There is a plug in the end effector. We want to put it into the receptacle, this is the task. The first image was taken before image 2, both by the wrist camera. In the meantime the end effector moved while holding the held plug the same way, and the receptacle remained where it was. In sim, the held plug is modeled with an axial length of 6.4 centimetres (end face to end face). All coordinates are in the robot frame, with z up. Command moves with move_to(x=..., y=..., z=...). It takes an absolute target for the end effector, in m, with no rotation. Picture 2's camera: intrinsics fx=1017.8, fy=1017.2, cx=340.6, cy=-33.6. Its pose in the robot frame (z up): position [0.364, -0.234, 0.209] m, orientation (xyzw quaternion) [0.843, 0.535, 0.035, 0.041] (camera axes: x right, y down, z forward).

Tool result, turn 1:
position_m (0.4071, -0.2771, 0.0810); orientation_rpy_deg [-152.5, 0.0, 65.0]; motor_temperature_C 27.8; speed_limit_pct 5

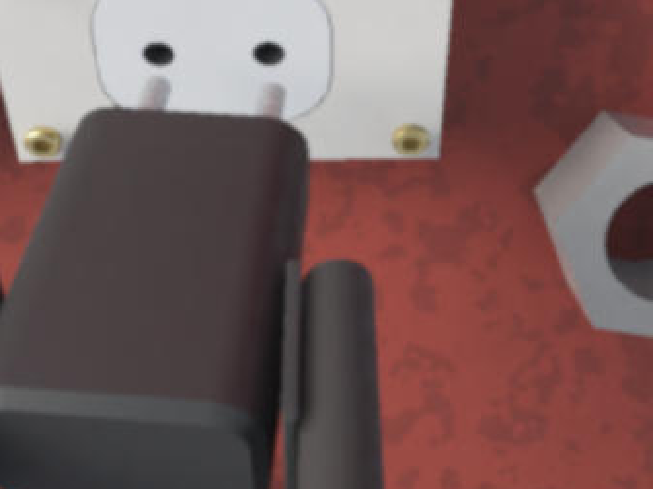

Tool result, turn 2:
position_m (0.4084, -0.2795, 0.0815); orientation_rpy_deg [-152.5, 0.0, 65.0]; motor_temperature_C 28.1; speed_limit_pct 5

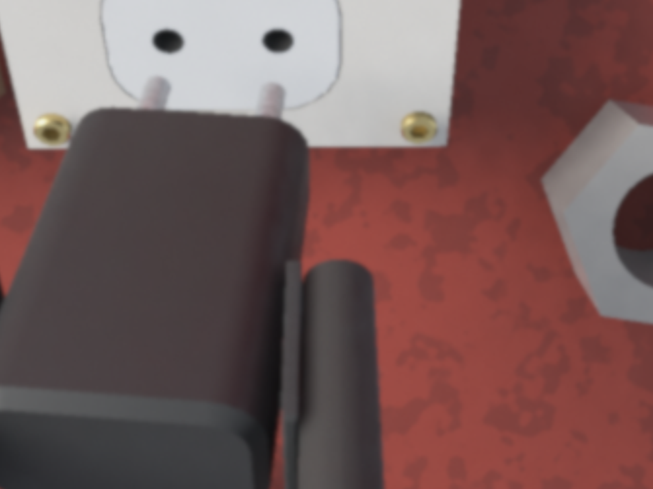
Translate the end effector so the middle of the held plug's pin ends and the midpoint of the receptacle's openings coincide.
move_to(x=0.4032, y=-0.2768, z=0.0718)
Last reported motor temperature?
28.1 C
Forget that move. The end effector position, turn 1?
(0.4071, -0.2771, 0.0810)
